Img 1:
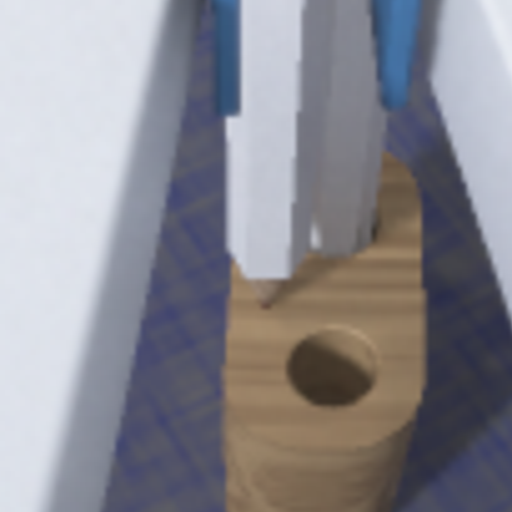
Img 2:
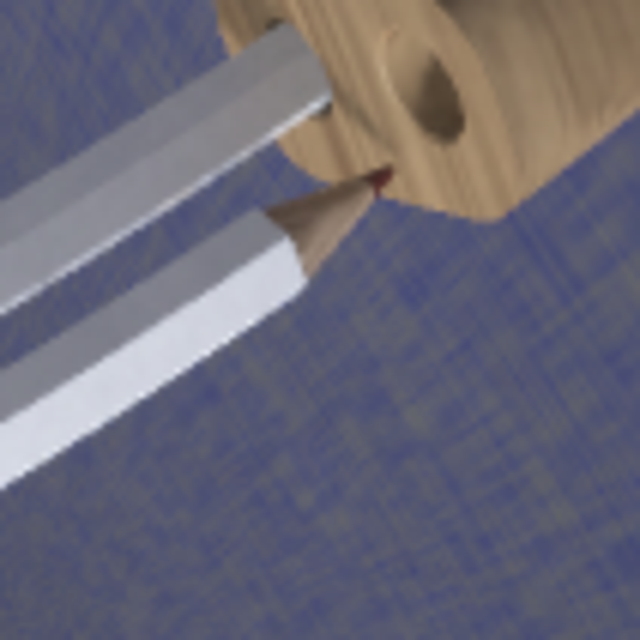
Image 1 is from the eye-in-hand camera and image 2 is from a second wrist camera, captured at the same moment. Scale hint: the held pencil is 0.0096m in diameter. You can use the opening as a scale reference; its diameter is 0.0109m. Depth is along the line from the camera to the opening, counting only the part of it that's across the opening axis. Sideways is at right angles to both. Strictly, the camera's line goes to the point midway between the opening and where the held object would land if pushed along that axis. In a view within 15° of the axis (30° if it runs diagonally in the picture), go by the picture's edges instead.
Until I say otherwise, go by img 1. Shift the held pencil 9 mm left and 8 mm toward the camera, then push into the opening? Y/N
No. That move goes the wrong way. Shift the held pencil 9 mm right and 8 mm toward the camera. Then slide it straight in.
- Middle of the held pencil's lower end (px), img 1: (266, 305)
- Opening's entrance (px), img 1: (333, 366)
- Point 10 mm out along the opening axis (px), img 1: (338, 331)
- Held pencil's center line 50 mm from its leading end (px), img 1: (274, 74)
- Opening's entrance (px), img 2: (419, 88)
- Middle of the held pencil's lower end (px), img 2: (393, 168)
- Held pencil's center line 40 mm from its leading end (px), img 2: (45, 402)
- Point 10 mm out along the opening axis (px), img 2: (336, 146)
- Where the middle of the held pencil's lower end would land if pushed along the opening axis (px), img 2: (402, 162)
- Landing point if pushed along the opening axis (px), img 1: (266, 309)
